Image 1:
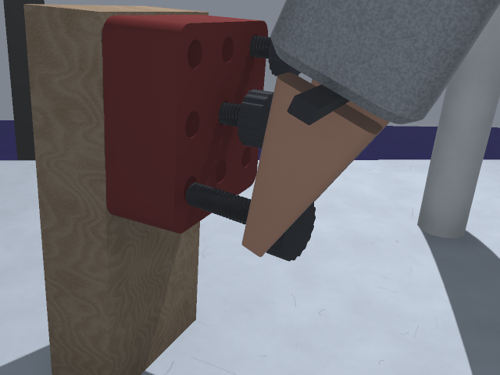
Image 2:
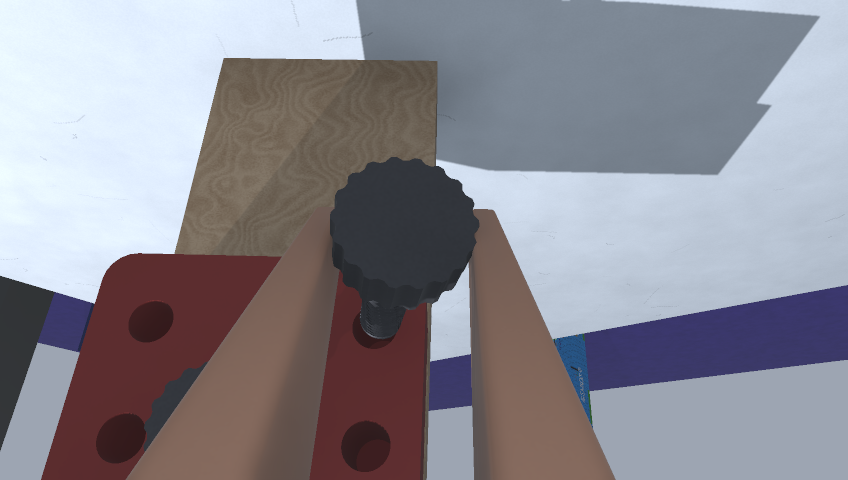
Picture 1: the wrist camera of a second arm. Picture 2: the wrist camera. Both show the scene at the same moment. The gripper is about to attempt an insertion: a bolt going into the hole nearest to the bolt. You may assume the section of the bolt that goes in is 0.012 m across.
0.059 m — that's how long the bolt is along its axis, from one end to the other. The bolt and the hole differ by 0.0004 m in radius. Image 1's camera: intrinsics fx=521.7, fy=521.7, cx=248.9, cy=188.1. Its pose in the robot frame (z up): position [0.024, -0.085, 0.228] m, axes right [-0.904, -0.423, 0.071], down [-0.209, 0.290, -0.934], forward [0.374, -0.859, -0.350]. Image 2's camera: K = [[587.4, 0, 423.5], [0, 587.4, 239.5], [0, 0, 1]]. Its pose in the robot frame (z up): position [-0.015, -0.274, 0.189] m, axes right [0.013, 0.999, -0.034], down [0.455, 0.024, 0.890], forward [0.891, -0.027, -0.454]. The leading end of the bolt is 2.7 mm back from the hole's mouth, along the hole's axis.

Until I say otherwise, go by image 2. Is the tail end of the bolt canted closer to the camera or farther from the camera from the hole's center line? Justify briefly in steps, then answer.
Leading end at x=380, y=319
50 mm back along its center line: x=400, y=240
If it were straight, that would be at x=360, y=237
The difference has a component of 11.0 px closer to the camera
At about 4.33 px/mm, that's 11.0 / 4.33 = 2.5 mm
Its tail end leans asin(2.5 / 50) = 3° that way, so its leading end points farther from the camera
Answer: closer

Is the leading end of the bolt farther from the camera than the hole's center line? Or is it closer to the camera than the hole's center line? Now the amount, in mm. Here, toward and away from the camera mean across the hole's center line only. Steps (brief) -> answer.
Image 2: leading end at x=380, y=319, hole at x=374, y=327
Image 1: leading end at x=193, y=193, hole at x=190, y=188
Let g be the gap along the axis, d the offset away from image 2's camera, and s the offset to the right in image 2
s ≈ 2.1 mm
In image 2 it looks 1.5 mm out along the axis: 0.33 g + 0.94 d - 0.02 s = 1.5
In image 1 it looks 1.8 mm out along the axis: 0.88 g + 0.31 d - 0.35 s = 1.8
Solving: g = 2.6 mm, d = 0.7 mm
Answer: farther, 0.7 mm
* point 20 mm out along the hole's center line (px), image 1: x=226, y=197
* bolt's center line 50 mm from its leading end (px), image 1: x=281, y=223
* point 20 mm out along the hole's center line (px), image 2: x=367, y=301
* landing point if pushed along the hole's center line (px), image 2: x=381, y=322
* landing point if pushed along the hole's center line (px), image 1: x=188, y=192
